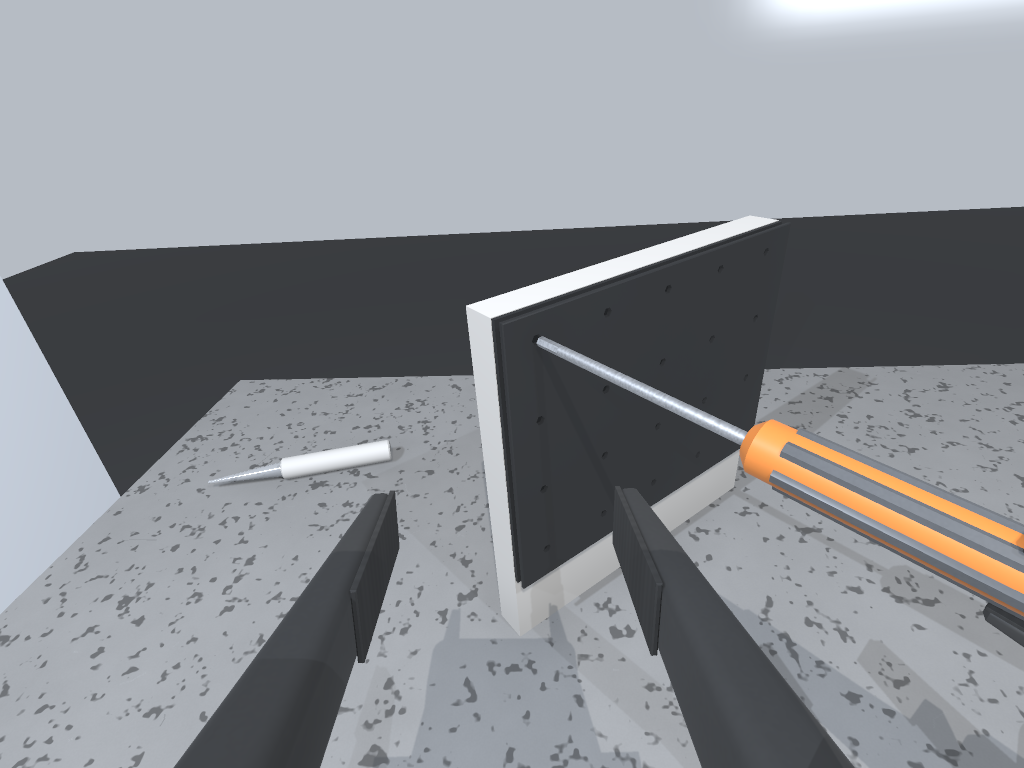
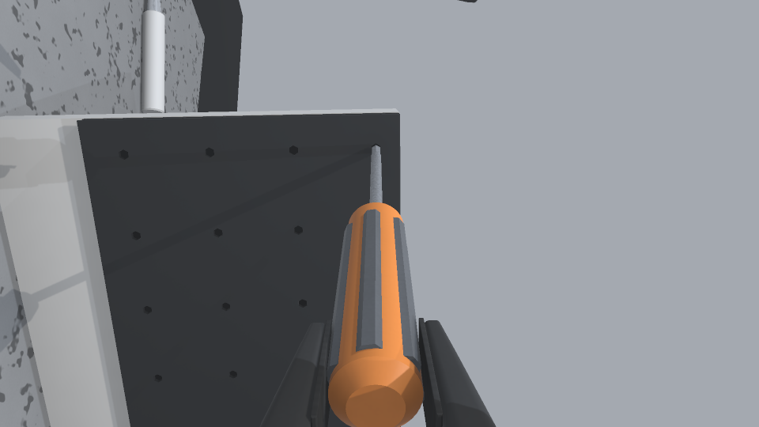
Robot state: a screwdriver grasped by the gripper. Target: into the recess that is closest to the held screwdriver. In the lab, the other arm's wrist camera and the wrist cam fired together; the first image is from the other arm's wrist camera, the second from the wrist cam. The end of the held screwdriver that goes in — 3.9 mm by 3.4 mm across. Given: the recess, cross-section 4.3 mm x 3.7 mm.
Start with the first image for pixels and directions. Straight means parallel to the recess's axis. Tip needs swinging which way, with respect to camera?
Away from the camera.
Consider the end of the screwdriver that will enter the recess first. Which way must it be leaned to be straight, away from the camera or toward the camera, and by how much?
Away from the camera, 7.0°
